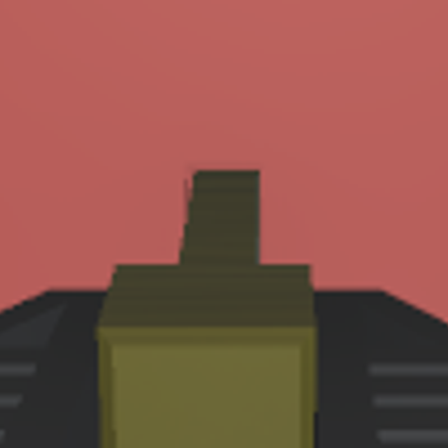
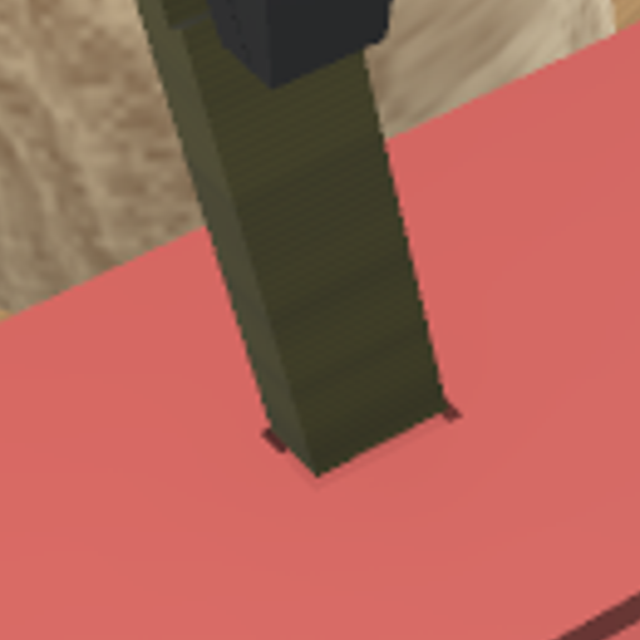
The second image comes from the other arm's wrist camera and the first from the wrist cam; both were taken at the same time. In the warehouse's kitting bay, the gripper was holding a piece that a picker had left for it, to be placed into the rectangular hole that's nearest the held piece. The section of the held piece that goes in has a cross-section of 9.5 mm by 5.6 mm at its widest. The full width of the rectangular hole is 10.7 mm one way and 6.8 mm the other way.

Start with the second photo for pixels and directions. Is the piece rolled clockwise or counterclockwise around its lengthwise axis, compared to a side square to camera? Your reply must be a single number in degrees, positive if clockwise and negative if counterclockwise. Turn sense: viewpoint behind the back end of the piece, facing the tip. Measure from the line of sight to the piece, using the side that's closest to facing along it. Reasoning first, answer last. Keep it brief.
Across its tip, its midline runs from (293, 453) to (424, 386)
Square to the camera, that would run from (284, 436) to (434, 402)
So it's rolled about 21° counterclockwise
So: -21

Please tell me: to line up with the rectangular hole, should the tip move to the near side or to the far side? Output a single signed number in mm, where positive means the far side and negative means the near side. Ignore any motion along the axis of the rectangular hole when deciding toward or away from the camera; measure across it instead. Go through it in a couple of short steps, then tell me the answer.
The second photo: tip at (359, 419), rectangular hole at (361, 424)
The first photo: tip at (227, 222), rectangular hole at (224, 221)
Let g be the gap along the axis, d the offset away from the second photo's camera, and s the offset to the right in the second photo
s ≈ -0.1 mm
In the second photo it looks 0.3 mm out along the axis: 0.77 g + 0.64 d = 0.3
In the first photo it looks 0.2 mm across the axis (right is positive): 0.96 d - 0.27 s = 0.2
Solving: g = 0.2 mm, d = 0.2 mm
So: -0.2
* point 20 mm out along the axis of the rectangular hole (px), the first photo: (218, 297)
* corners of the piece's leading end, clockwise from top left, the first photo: (194, 170), (258, 170), (259, 273), (196, 273)
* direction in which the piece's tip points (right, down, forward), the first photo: [-0.01, -0.30, 0.95]
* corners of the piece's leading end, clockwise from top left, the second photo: (270, 429), (400, 362), (448, 409), (316, 478)
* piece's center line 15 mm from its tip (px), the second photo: (302, 211)
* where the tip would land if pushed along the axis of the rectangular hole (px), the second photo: (360, 422)
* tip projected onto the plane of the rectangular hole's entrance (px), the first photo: (227, 221)
